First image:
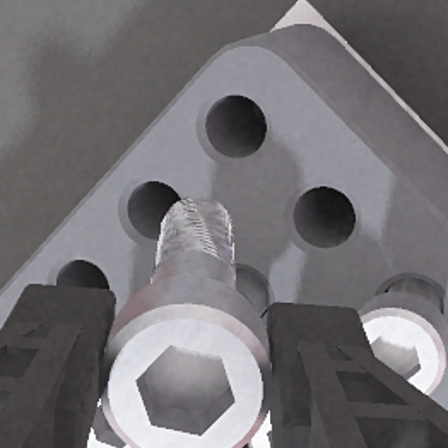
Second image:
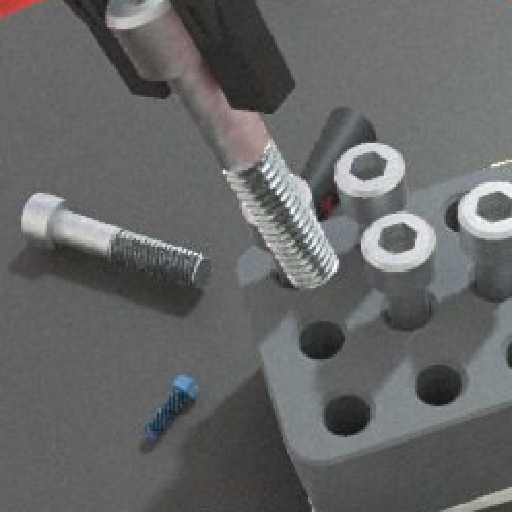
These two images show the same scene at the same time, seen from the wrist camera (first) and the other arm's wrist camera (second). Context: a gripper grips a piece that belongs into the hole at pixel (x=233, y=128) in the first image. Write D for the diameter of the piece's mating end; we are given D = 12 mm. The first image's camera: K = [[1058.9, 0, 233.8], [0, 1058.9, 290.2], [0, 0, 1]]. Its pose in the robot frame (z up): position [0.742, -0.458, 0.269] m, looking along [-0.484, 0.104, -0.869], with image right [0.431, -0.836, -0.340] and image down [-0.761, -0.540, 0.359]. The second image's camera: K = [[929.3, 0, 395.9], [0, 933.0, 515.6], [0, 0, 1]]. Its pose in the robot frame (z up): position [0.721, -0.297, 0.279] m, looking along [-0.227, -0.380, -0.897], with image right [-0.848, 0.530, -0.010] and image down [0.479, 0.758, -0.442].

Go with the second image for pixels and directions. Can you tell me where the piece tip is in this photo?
x=315, y=271

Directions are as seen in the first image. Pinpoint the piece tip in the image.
x=197, y=229

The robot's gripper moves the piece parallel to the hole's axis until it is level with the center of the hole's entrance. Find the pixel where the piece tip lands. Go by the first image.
x=262, y=178

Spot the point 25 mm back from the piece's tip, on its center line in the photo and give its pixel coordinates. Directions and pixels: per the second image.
x=264, y=183

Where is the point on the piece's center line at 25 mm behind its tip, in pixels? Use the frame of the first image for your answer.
x=194, y=273

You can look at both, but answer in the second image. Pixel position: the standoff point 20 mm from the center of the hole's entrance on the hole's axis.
x=332, y=370

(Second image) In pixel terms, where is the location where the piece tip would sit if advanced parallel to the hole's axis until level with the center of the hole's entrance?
x=345, y=375

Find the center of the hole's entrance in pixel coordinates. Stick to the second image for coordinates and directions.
x=345, y=412

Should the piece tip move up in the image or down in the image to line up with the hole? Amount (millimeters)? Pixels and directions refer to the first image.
up, 9.9 mm

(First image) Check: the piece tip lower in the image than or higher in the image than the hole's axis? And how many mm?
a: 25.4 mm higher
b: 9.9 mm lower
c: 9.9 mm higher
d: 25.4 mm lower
b

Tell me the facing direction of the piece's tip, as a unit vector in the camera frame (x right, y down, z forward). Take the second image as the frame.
[0.35, 0.51, 0.78]

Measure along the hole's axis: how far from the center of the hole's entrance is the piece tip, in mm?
42.8 mm

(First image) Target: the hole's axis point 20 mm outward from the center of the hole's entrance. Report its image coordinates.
x=204, y=144
